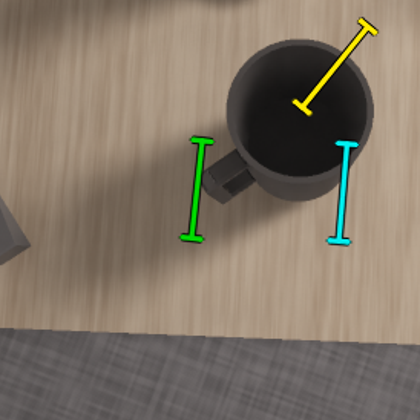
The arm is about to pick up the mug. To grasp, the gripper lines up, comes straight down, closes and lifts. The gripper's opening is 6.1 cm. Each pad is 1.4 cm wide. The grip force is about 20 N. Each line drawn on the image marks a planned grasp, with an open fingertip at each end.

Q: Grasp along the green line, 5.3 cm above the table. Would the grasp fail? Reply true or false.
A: true
